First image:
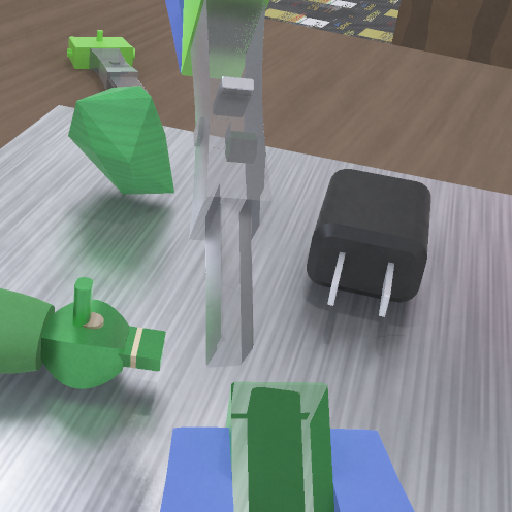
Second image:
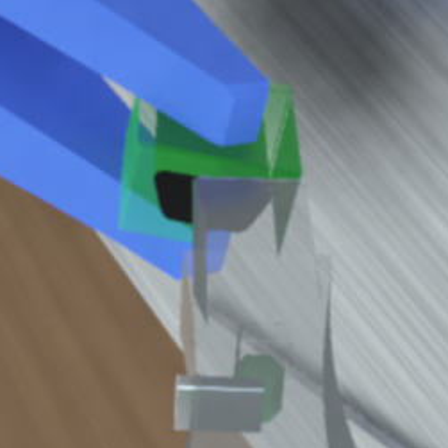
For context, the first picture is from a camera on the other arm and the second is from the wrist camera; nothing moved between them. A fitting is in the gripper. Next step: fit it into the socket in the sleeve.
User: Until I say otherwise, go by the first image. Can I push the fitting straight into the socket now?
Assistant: No. Twist the fitting 10° clockwise, as seen from its rear end. Move the fitting 5.0 mm to the right and 2.5 mm nearer to the camera. Then push it straight in.
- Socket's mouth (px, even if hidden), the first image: (273, 401)
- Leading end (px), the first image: (230, 355)
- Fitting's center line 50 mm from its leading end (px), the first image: (226, 29)
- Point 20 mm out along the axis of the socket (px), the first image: (268, 249)
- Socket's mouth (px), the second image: (208, 203)
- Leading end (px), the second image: (247, 197)
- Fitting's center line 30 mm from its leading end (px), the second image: (259, 364)
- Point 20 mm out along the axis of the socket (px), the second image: (211, 303)
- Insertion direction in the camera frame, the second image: [0.05, -0.50, 0.87]
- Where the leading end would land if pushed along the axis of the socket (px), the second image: (245, 167)
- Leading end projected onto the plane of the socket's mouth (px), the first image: (231, 407)
